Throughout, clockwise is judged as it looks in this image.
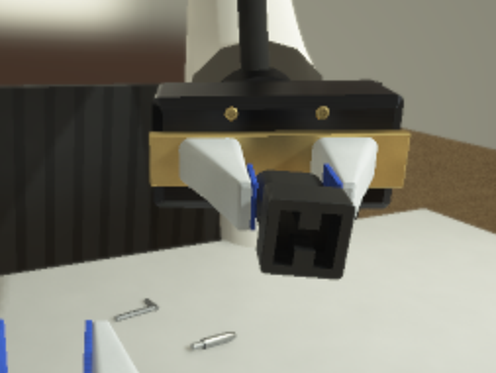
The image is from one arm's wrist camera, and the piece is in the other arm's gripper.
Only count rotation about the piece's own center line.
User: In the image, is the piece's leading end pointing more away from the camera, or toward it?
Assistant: Toward
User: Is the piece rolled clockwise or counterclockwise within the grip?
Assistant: Clockwise
